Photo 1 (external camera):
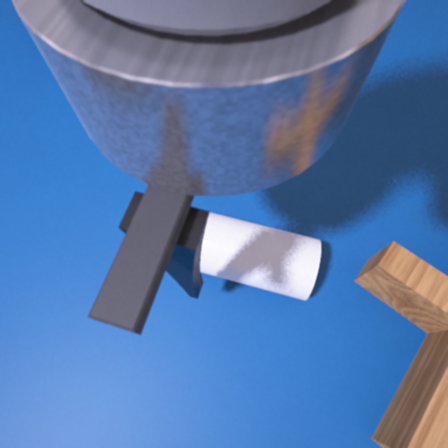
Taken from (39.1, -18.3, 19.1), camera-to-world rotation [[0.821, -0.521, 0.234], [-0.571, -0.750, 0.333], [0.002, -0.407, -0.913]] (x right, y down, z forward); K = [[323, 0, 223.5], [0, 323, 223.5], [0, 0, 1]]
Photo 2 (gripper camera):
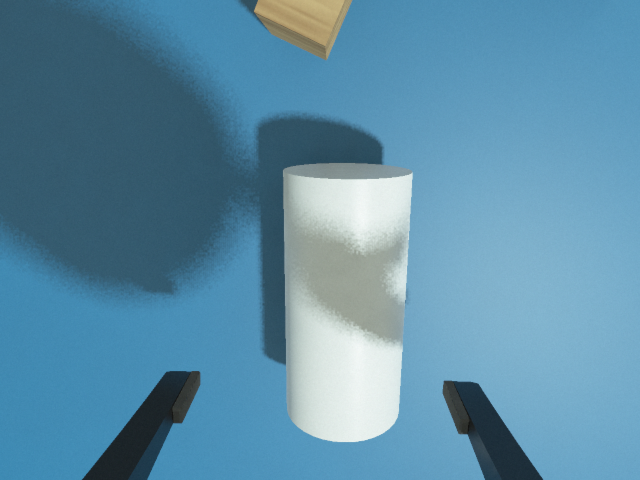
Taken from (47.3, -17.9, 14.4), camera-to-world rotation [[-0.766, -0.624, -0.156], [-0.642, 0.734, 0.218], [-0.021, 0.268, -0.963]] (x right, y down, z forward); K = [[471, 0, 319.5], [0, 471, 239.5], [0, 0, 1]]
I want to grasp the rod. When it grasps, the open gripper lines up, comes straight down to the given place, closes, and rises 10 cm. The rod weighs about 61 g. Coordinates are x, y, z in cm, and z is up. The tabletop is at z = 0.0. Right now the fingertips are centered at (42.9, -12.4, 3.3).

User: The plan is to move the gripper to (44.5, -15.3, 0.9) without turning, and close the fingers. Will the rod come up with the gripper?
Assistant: Yes.

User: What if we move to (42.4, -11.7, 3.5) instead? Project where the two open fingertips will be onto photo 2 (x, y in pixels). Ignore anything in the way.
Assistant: (198, 409) and (439, 418)

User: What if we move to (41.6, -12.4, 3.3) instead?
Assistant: (239, 404) and (477, 413)

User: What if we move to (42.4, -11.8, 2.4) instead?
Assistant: (209, 383) and (433, 392)

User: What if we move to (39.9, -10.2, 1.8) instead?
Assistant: (248, 451) and (452, 459)

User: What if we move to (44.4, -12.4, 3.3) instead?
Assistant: (155, 344) and (400, 353)
